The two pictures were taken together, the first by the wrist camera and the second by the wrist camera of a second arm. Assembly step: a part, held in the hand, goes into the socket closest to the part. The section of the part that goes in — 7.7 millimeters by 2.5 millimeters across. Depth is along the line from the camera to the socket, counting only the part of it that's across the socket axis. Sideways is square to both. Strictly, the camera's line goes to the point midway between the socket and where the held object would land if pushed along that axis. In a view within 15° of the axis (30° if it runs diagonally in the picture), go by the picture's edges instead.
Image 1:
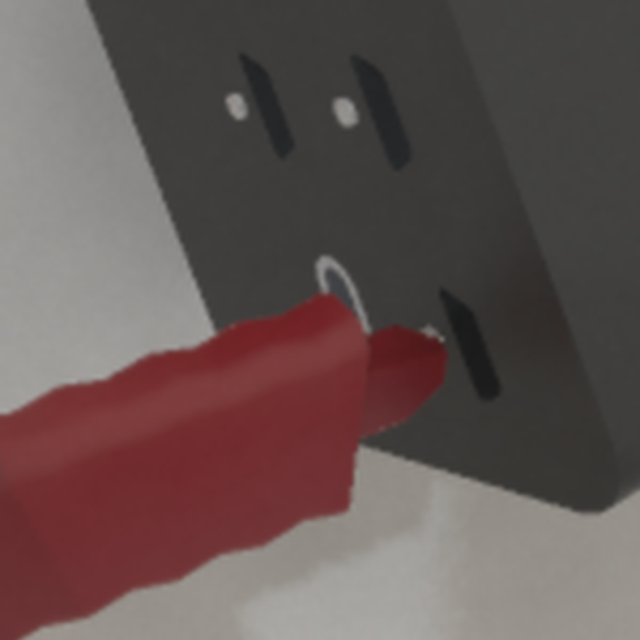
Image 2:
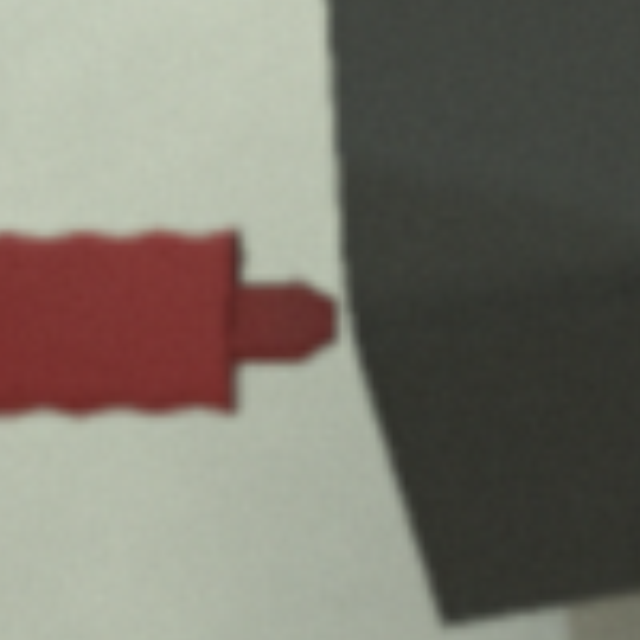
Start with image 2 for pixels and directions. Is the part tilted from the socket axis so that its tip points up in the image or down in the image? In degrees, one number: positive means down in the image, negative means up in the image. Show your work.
Tip at [337, 319]
20 mm back along its center line: [111, 323]
If it were straight, that would be at [111, 357]
The difference has a component of 34.0 px up in the image
At about 11.27 px/mm, that's 34.0 / 11.27 = 3.0 mm
Its tail end leans asin(3.0 / 20) = 9° that way, so its tip points down in the image
Answer: +9
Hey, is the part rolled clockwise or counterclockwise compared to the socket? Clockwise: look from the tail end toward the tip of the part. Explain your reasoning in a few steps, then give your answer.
Across its tip, its midline runs from [337, 340] to [338, 298]
Matched to the socket, that would run from [335, 336] to [339, 303]
So it's rolled about 30° clockwise
Answer: clockwise
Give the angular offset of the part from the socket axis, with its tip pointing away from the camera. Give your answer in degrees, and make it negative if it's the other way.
-4
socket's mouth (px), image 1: [472, 347]
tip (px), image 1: [439, 363]
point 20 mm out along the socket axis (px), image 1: [236, 482]
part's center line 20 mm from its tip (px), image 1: [194, 457]
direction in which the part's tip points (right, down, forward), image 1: [0.89, -0.22, 0.41]
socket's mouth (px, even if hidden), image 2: [365, 312]
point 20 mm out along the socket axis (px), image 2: [139, 350]
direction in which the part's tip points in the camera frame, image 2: [1.00, -0.02, 0.02]
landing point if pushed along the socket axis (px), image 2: [366, 314]
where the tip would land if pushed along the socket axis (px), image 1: [469, 347]
